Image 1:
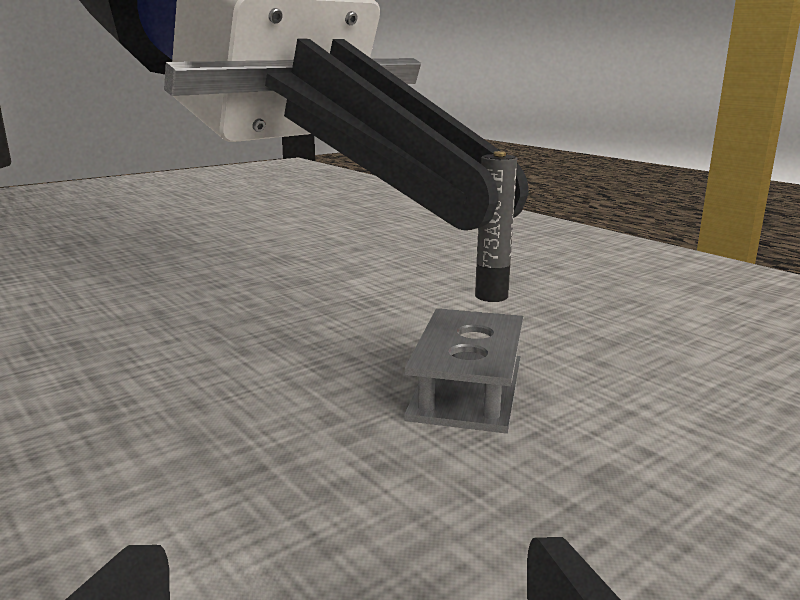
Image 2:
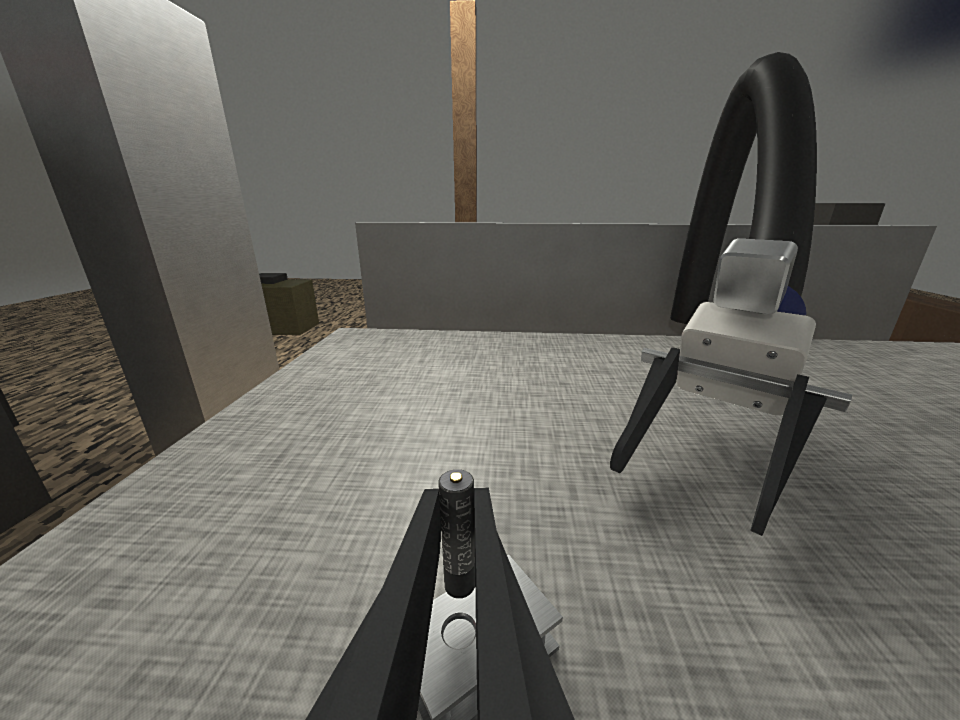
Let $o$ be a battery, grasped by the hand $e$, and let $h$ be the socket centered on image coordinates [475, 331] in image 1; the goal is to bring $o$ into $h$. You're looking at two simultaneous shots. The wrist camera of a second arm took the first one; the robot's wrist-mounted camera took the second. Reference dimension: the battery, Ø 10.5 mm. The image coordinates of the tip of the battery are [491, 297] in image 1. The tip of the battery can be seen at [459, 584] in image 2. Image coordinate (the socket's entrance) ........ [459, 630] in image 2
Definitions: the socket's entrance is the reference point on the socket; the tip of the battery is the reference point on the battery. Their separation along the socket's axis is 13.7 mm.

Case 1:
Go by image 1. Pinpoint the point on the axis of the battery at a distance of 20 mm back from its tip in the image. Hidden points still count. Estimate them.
[494, 235]
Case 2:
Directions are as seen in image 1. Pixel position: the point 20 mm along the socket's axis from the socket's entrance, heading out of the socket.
[478, 273]
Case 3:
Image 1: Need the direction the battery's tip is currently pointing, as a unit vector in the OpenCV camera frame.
[-0.01, 0.94, 0.34]
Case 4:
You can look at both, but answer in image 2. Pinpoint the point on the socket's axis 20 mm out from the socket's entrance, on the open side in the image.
[457, 588]
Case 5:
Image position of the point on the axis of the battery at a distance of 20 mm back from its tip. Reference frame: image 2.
[458, 540]
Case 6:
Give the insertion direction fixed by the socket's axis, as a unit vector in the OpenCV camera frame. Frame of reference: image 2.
[0.00, 0.93, 0.37]
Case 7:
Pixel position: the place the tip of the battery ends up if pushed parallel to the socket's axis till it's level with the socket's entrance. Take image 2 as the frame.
[460, 612]
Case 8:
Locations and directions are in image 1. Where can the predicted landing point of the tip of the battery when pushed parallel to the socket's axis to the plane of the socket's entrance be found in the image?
[489, 337]
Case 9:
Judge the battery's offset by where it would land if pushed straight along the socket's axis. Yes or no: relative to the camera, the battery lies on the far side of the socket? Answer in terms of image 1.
No
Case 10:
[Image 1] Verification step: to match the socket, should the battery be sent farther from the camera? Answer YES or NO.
YES
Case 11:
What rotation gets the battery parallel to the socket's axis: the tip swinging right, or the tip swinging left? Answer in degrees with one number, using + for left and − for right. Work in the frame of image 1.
0
